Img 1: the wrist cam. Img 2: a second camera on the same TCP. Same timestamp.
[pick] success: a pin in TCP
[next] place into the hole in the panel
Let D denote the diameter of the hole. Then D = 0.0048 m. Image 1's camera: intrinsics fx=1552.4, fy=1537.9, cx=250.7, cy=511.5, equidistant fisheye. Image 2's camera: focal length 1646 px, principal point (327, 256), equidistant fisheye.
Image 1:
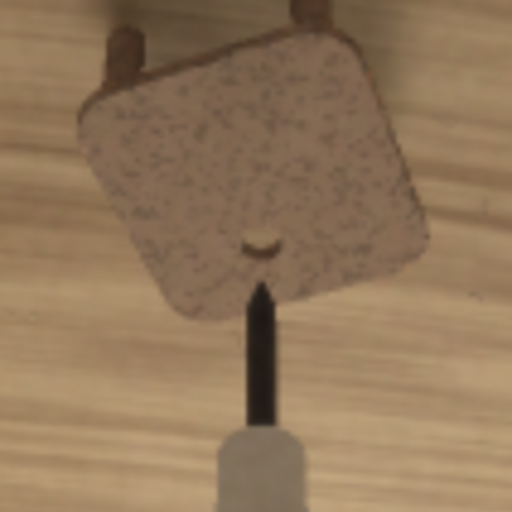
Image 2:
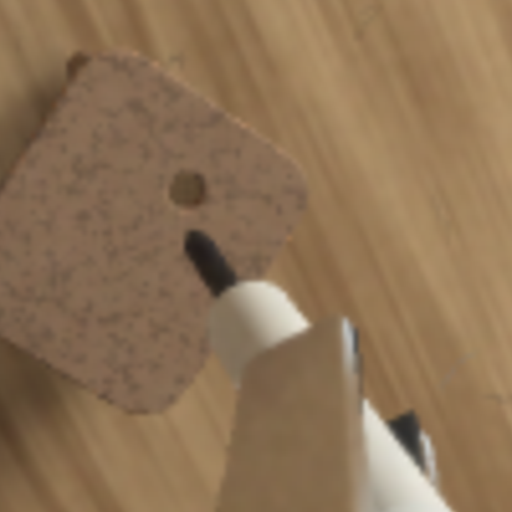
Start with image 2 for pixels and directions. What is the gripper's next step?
Swing the pin's back end 4 degrees right and 4 degrees up in the image, pivoting on its tip. Shift the pin 3 mm right and 2 mm up in the image. Then guide it straight in.
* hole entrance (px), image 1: (261, 244)
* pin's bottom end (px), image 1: (261, 281)
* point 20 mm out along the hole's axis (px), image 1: (265, 349)
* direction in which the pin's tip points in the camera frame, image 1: [0.00, -0.70, 0.72]
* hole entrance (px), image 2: (187, 192)
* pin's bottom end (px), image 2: (189, 232)
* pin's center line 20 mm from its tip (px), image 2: (225, 286)
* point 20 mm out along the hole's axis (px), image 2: (231, 227)
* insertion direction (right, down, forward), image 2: [-0.33, -0.24, 0.91]
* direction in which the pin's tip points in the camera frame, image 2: [-0.27, -0.31, 0.91]
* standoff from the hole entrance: 12 mm
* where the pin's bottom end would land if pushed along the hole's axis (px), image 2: (166, 211)
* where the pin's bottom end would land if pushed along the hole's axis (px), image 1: (259, 221)
